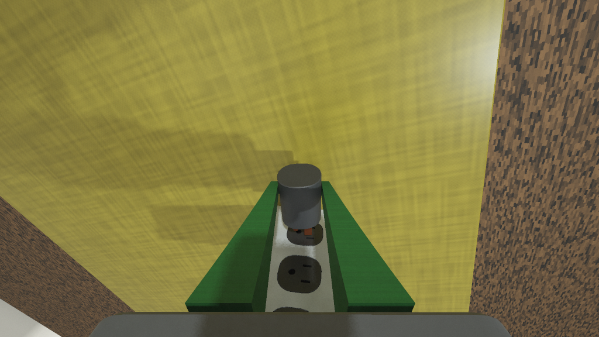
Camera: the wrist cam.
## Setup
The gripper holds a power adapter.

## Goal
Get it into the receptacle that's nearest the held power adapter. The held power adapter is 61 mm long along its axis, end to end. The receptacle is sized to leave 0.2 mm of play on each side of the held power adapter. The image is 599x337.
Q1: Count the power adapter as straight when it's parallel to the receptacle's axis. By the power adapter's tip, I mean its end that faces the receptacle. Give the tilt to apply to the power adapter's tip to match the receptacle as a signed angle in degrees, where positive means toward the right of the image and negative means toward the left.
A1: -3°
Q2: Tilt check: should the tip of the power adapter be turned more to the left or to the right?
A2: left
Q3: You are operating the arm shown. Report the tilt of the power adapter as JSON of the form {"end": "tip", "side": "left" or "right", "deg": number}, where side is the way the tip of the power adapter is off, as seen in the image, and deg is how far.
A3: {"end": "tip", "side": "right", "deg": 3}
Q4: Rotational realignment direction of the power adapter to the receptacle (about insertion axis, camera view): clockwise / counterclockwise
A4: clockwise
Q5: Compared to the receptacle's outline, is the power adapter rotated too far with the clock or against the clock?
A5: against
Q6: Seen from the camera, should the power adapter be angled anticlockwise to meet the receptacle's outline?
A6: No
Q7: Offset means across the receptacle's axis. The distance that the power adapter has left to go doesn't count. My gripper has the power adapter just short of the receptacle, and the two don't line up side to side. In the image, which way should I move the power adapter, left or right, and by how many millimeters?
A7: Right, 2.6 mm
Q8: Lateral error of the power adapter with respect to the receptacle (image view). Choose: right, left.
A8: Left
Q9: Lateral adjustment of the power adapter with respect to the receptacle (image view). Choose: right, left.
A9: Right
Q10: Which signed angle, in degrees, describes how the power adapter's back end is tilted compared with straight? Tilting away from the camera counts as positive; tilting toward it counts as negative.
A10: -4°
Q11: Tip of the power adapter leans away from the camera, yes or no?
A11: Yes
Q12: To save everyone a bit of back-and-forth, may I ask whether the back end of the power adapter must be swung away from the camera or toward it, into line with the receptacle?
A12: Away
